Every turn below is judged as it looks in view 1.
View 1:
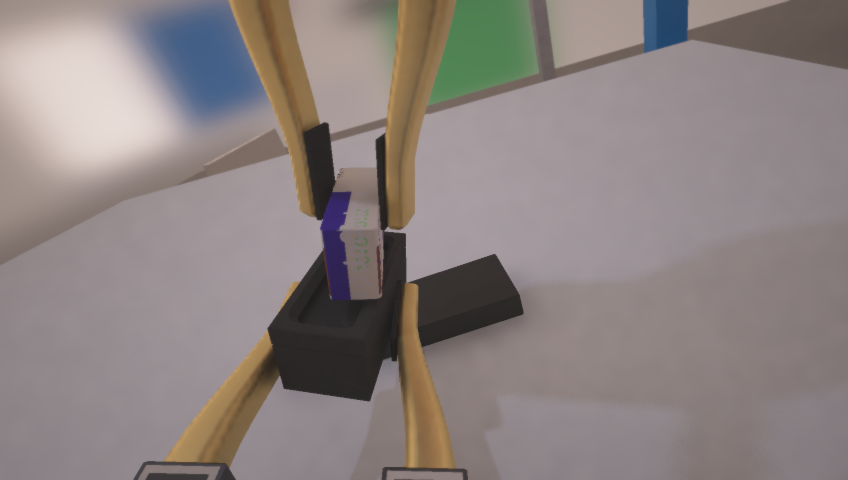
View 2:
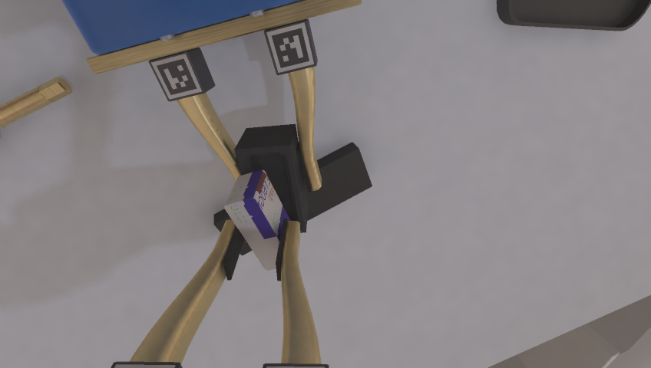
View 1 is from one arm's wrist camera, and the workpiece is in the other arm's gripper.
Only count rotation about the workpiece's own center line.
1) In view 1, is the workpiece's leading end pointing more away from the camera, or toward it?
Away
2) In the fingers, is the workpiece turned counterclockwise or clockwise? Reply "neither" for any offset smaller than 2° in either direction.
Counterclockwise
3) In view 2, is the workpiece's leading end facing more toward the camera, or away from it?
Away
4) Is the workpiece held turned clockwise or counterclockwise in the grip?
Counterclockwise
